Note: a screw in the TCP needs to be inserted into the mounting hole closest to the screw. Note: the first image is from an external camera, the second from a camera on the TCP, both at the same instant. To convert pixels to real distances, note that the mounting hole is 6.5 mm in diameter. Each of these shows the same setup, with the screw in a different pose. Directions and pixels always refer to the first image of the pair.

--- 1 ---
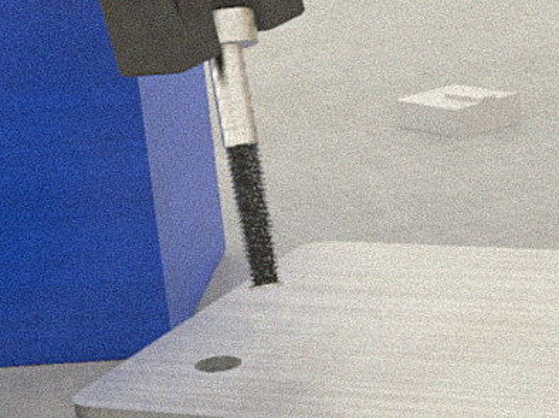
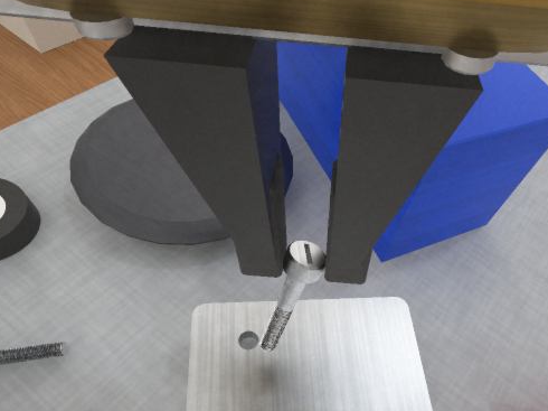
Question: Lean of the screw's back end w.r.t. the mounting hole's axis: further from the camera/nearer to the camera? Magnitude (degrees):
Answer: 19 degrees further

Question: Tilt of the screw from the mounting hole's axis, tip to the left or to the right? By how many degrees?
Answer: 3 degrees right

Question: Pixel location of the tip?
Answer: [266, 287]

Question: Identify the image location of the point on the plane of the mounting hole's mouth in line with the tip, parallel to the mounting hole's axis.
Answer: [274, 351]

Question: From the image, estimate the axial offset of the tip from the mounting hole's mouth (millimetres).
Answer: 9

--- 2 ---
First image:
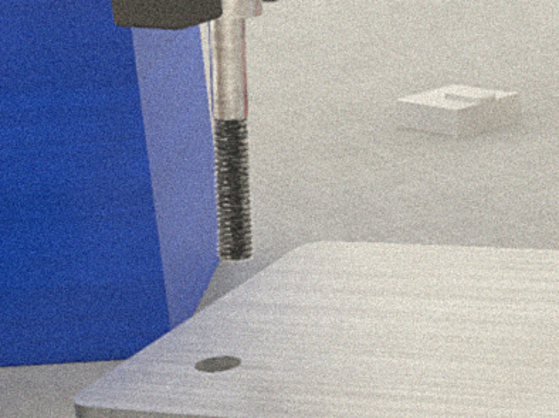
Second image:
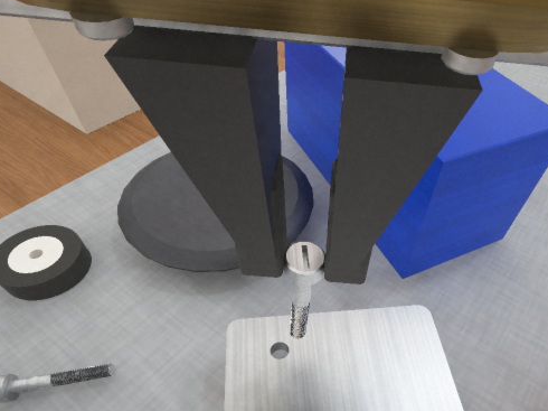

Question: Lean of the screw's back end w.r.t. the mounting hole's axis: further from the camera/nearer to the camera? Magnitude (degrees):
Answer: 1 degree further

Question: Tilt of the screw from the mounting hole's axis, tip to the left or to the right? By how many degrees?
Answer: 4 degrees left

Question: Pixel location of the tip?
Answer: [235, 258]

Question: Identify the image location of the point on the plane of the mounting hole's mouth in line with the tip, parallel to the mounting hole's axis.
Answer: [246, 349]

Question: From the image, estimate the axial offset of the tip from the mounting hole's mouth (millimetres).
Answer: 13

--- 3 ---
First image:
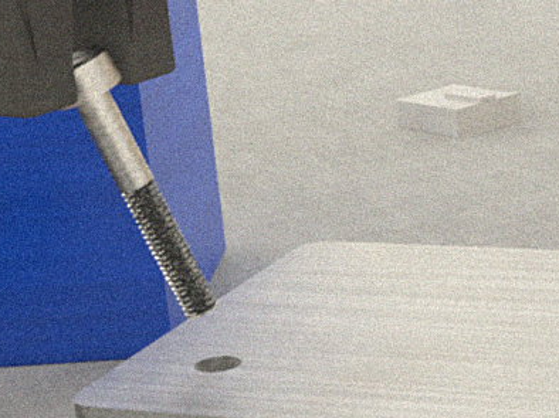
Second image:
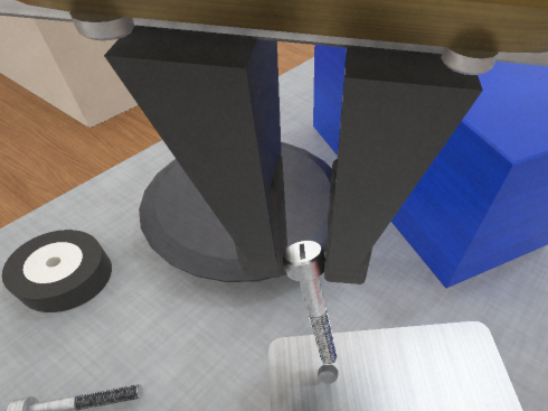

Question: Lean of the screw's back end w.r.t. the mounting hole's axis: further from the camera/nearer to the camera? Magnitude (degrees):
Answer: 1 degree nearer

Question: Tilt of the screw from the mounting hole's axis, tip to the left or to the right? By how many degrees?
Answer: 19 degrees right

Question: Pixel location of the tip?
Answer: [202, 310]

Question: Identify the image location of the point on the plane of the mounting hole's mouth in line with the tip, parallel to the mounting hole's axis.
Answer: [208, 363]

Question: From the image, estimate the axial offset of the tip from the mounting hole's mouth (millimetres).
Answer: 7
